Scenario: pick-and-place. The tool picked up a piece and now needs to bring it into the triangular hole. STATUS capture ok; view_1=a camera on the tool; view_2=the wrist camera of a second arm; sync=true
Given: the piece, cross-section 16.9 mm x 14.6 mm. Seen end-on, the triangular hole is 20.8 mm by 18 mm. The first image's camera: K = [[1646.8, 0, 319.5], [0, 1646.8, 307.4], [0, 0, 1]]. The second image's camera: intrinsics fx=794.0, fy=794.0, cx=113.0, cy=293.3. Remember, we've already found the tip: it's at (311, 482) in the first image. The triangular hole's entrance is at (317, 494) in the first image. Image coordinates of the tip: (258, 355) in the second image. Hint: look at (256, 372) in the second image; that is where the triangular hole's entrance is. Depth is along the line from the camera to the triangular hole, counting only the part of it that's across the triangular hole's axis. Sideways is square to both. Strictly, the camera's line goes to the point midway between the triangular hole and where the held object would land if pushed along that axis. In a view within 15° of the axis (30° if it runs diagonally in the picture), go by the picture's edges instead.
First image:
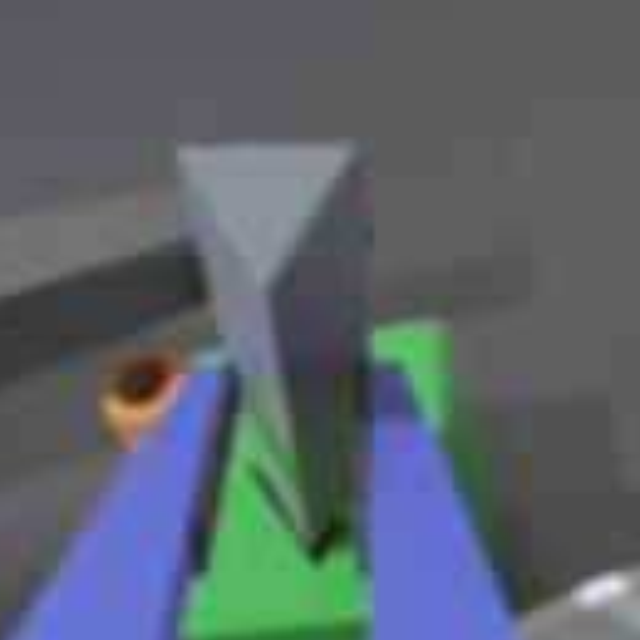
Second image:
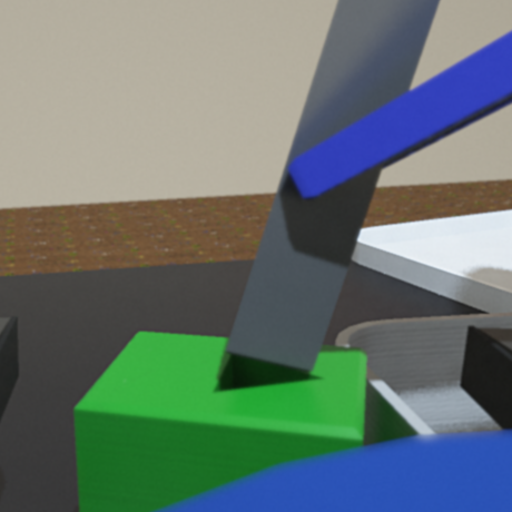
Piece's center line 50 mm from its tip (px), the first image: (289, 332)
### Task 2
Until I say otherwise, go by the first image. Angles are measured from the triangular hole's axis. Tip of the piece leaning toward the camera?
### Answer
No
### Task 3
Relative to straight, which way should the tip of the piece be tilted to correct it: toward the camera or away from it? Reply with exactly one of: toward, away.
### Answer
toward
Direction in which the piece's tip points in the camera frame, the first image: [0.04, 0.41, 0.91]
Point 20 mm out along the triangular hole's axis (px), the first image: (278, 408)
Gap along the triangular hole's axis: 3.4 mm
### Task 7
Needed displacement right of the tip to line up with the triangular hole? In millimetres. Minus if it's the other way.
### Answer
0.1
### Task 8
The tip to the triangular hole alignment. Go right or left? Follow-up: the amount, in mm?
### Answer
Right, 0.1 mm
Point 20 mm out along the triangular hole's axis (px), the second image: (258, 265)
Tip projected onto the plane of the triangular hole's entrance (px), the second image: (258, 372)
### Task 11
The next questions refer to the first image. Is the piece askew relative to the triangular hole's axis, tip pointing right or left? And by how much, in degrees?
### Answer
Left, 5°
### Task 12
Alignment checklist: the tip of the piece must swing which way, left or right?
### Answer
right
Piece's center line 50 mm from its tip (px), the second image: (350, 77)
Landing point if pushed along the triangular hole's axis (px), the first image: (317, 496)
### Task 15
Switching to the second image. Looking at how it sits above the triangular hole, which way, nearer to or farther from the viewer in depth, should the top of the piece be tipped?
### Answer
Toward the viewer
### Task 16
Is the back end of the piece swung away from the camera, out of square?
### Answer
Yes
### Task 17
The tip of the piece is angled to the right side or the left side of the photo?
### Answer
It is angled to the left side.
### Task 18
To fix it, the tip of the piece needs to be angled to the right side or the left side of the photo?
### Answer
It needs to be angled to the right side.
